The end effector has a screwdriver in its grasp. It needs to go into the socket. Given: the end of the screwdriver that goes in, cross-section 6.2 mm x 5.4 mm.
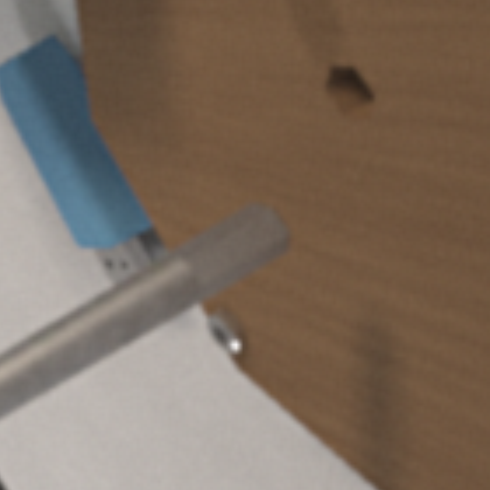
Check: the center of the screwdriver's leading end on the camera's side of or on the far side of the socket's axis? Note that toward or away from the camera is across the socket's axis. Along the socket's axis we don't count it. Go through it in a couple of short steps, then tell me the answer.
Leading end at (274, 224), socket at (349, 92)
Gap along the axis ≈ 10.5 mm
Pushed straight in, it lands at (368, 170)
Its miss has a component of 27.8 px away from the camera
Scale that way ≈ 6.32 px/mm
Offset = 27.8 / 6.32 = 4.4 mm
So: far side

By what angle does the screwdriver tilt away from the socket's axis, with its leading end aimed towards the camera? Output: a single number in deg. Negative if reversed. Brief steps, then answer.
If it were straight, the screwdriver would be seen about 64° from end-on
It's seen about 68° from end-on
Its rear end leans 68 - 64 = 4° away from the camera, so its leading end points towards the camera
So: +4

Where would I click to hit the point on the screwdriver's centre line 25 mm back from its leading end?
(54, 354)

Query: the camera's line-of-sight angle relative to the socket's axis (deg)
59 deg

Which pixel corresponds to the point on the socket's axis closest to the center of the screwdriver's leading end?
(251, 149)
